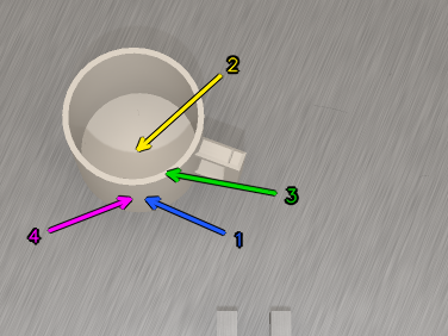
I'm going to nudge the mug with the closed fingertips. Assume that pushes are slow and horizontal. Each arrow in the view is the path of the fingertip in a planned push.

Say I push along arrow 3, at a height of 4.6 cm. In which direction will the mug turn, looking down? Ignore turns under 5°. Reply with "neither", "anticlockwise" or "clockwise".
clockwise

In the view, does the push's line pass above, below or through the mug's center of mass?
Below it

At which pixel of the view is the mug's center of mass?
[145, 140]

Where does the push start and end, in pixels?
From [274, 193] to [168, 173]
